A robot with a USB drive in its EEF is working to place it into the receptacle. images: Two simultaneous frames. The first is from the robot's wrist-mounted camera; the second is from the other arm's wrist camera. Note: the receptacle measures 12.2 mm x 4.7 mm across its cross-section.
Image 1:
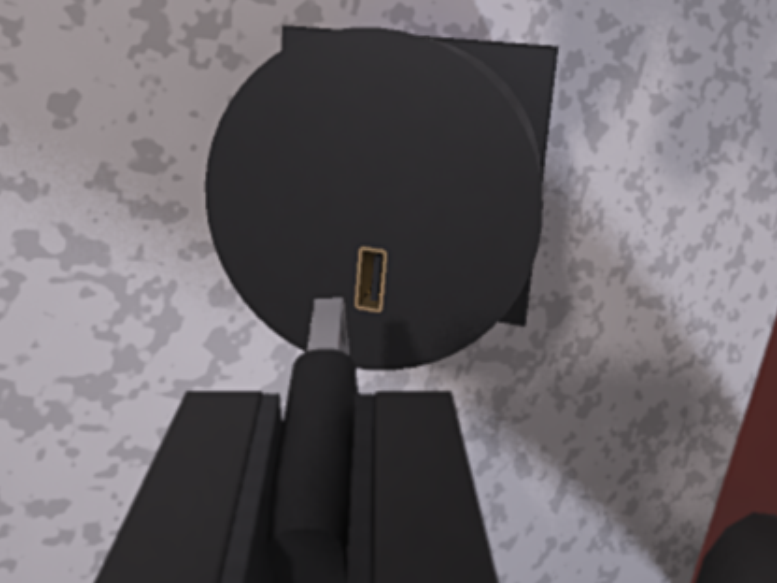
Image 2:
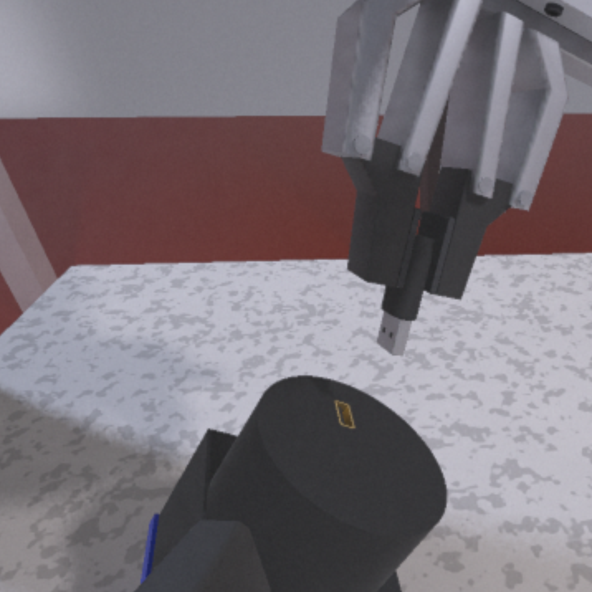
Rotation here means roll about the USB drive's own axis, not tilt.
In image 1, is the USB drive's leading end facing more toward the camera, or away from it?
away
